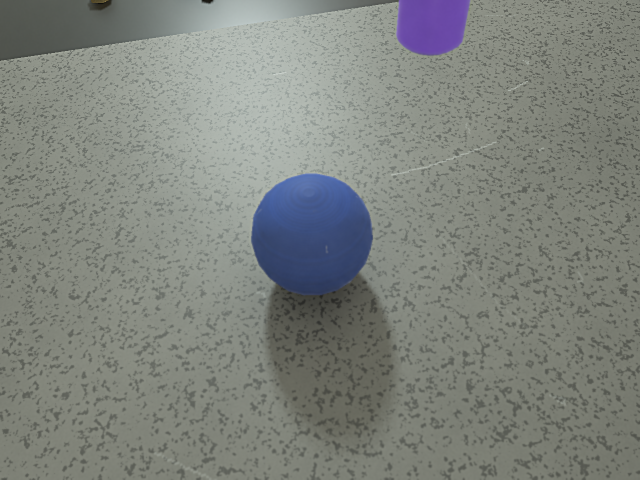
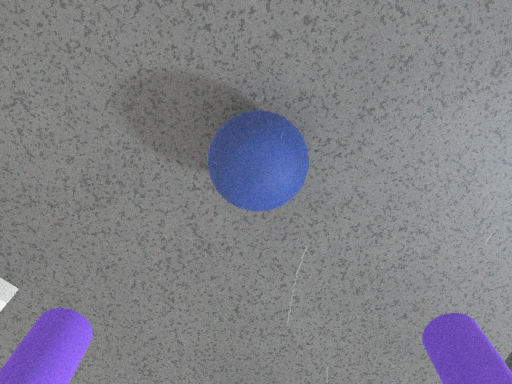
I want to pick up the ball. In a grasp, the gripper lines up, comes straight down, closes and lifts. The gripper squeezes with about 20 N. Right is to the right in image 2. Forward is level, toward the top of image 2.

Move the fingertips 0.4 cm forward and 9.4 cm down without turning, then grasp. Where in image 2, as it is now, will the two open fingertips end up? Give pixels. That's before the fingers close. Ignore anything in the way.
(175, 166) and (341, 168)

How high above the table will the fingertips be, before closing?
2.4 cm

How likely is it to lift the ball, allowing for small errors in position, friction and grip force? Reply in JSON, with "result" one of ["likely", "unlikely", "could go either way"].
{"result": "likely"}
